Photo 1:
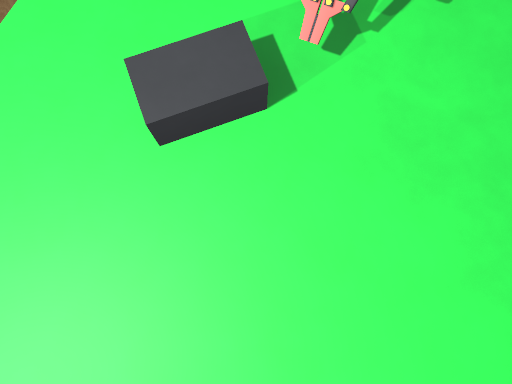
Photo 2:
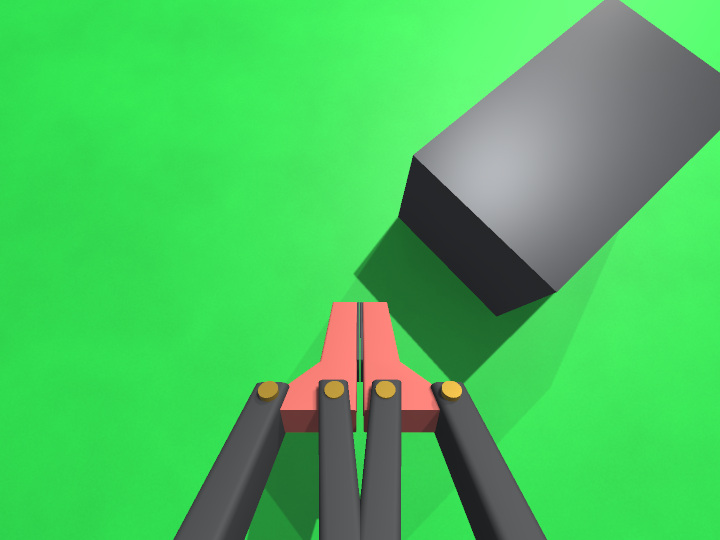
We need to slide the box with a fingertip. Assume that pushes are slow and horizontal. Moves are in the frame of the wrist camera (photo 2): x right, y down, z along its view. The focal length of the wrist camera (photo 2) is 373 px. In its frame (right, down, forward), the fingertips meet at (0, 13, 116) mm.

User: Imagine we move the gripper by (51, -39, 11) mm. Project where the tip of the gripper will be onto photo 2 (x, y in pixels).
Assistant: (508, 193)

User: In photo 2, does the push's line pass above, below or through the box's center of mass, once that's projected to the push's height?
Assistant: Through it

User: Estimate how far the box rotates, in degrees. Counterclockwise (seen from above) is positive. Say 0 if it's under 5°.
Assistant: 0

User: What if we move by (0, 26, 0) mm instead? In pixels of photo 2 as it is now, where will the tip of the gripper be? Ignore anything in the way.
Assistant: (359, 396)

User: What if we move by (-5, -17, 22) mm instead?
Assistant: (345, 261)

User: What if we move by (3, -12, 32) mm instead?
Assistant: (368, 274)

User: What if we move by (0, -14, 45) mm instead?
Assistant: (359, 269)

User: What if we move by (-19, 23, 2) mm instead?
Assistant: (301, 385)
